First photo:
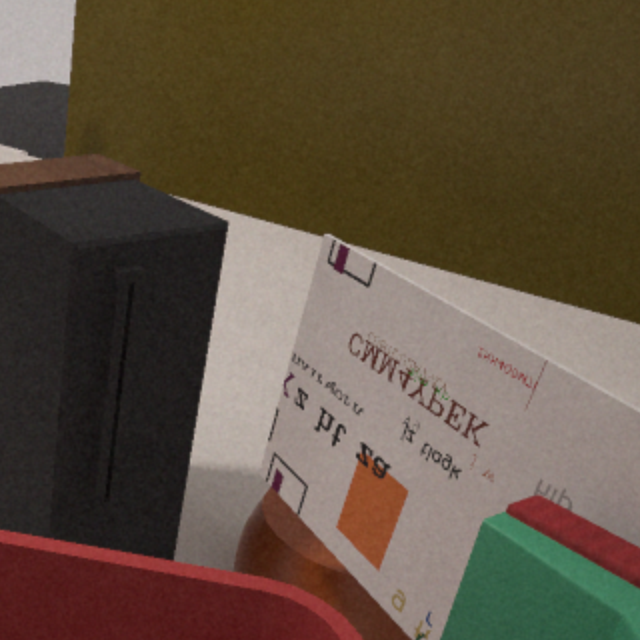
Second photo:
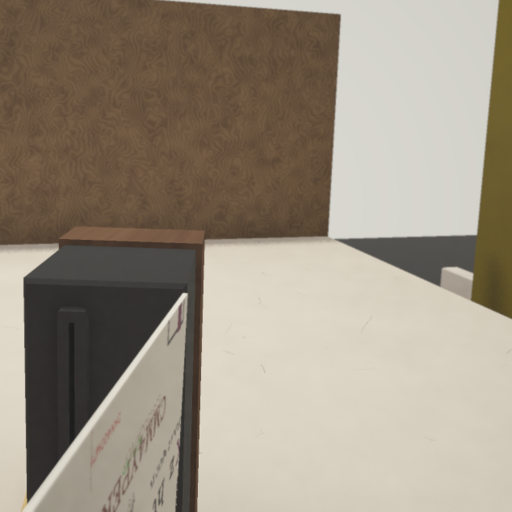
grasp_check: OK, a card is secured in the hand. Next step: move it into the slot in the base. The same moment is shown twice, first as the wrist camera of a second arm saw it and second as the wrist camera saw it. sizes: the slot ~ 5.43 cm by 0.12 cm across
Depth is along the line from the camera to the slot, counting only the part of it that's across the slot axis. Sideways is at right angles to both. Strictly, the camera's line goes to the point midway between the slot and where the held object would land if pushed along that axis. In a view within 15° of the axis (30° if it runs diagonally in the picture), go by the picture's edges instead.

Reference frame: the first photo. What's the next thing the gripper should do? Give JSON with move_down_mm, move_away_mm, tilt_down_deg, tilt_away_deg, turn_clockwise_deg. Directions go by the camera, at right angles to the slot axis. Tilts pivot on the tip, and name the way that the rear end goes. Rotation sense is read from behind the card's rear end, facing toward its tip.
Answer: {"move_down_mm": 26.9, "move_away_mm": -11.4, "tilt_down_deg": -7, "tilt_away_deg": 6, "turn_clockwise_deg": -2}
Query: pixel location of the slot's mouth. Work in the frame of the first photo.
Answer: [118, 399]
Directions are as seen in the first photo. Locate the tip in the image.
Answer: [290, 361]
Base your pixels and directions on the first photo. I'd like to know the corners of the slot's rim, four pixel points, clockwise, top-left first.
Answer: [128, 288], [134, 287], [109, 496], [104, 498]
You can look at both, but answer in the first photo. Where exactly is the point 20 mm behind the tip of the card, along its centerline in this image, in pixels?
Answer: [357, 416]
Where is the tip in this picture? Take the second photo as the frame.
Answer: [178, 426]
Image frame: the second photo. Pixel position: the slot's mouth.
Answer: [72, 436]
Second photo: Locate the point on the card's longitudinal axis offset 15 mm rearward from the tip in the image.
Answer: [157, 471]
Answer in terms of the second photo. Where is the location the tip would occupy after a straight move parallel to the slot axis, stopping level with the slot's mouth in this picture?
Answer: [185, 383]
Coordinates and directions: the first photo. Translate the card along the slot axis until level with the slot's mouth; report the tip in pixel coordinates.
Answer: [227, 323]
